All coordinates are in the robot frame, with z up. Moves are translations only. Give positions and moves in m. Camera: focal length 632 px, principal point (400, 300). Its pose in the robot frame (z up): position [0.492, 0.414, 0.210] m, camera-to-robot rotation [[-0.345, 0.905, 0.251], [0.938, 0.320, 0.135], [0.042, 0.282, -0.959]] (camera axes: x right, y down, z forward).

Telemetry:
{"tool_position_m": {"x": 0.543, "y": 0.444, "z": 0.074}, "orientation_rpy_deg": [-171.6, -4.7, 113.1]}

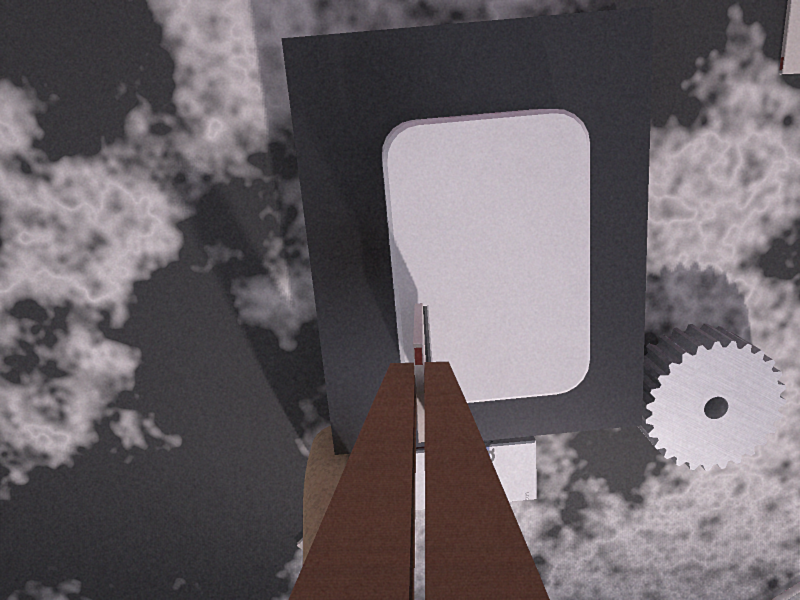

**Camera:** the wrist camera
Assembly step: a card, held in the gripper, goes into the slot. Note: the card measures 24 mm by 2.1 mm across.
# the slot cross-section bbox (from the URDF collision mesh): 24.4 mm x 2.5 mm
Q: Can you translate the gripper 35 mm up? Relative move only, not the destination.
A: {"x": 0.000, "y": 0.000, "z": 0.035}
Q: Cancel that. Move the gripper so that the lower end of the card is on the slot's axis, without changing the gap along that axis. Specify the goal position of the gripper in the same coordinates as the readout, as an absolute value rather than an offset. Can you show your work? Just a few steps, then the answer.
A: Now at {"x": 0.543, "y": 0.444, "z": 0.074}
Move by {"x": 0.001, "y": 0.002, "z": 0.000}
x: 0.543 + 0.001 = 0.544
y: 0.444 + 0.002 = 0.446
z: 0.074 + 0.000 = 0.074
Final answer: {"x": 0.544, "y": 0.446, "z": 0.074}
